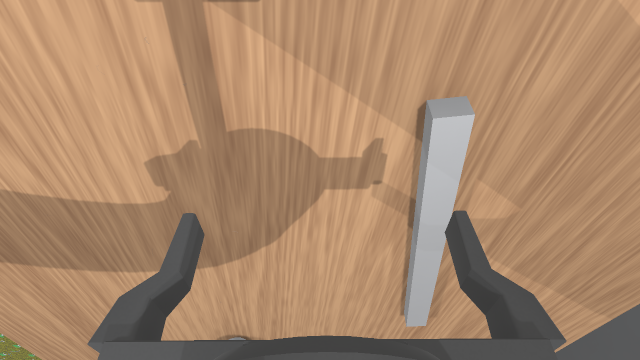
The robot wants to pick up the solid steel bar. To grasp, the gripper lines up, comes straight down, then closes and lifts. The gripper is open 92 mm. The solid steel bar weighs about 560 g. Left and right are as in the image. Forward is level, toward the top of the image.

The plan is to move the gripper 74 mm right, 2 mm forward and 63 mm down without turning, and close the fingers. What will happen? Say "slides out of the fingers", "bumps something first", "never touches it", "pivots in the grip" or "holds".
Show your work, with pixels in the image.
Open fingertips: [380, 114] and [572, 111]
Their height above the table: 8 mm
Way in: clear.
The fingers overlap it by 7 mm from their tips.
Width at the pads: 19 mm
Once gripped, the pads press on it head-on.
Weight: about 560 g
Center of mass: [426, 250], 126 mm horizontally from the middle of where it's gripped
That's more twist than the pads can resist.
Answer: pivots in the grip
